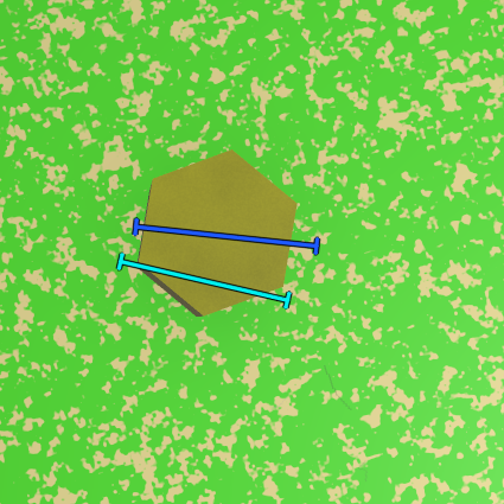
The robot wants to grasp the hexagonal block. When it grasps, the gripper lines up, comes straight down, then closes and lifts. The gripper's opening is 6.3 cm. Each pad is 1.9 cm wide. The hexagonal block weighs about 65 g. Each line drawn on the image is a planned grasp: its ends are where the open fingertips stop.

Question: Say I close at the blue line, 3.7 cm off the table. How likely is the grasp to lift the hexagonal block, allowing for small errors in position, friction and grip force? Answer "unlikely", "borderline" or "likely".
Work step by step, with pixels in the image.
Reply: Open fingertips: (135, 226) and (316, 246)
Way in: clear.
Between the pads: nothing. They close 0.6 cm short of it.
Answer: unlikely
